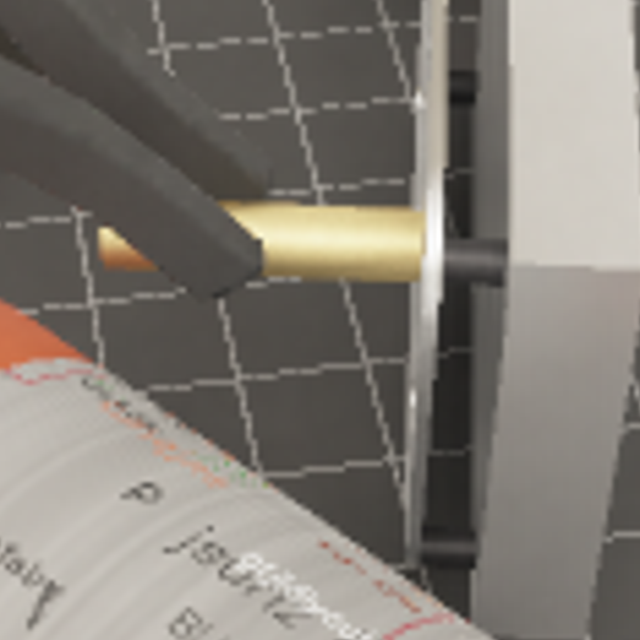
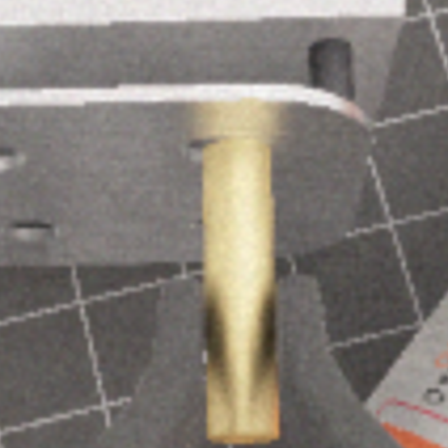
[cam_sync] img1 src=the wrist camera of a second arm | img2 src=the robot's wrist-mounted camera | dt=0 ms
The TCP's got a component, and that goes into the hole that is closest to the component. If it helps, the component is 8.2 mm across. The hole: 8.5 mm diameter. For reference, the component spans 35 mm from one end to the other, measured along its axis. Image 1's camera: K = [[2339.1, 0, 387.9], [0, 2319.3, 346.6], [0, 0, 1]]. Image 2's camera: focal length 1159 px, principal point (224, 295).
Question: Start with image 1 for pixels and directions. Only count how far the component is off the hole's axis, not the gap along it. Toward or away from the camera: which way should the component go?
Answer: Away from the camera
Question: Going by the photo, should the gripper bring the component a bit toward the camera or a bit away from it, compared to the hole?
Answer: A bit away from the camera, 1.8 mm.
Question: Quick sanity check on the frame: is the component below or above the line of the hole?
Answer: Below
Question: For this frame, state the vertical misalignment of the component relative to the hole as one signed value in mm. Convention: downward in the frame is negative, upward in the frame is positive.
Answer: -1.5 mm
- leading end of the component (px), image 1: (421, 247)
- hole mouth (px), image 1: (422, 233)
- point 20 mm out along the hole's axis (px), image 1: (243, 225)
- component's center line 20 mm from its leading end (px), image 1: (240, 238)
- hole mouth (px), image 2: (216, 151)
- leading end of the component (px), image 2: (236, 151)
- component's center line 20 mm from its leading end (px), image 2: (240, 311)
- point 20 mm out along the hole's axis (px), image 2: (219, 310)
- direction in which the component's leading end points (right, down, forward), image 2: [-0.02, -0.96, 0.27]
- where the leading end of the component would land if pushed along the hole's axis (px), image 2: (236, 150)
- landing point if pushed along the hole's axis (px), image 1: (422, 247)
